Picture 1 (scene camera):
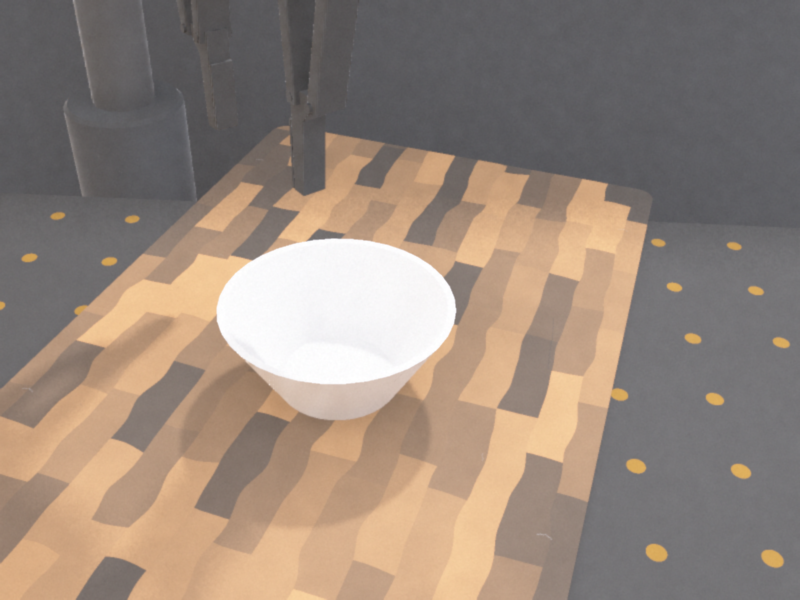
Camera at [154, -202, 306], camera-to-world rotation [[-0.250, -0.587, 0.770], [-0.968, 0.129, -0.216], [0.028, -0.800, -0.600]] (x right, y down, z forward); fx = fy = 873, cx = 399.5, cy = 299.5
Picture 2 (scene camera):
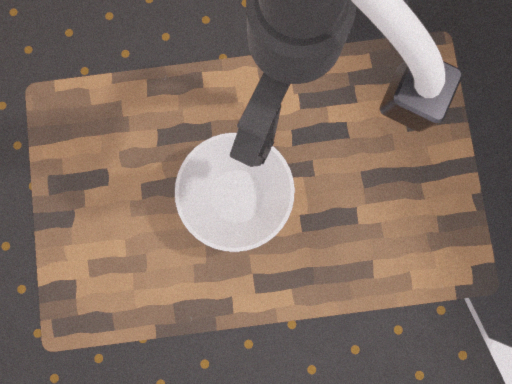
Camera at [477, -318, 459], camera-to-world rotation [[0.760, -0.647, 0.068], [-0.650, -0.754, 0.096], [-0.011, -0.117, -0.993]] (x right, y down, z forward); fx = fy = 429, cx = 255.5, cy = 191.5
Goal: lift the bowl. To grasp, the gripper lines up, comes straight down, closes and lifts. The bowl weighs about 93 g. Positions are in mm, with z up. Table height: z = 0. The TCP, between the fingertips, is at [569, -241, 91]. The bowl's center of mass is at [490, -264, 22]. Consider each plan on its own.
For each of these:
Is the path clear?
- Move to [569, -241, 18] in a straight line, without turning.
No.
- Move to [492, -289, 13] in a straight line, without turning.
No.
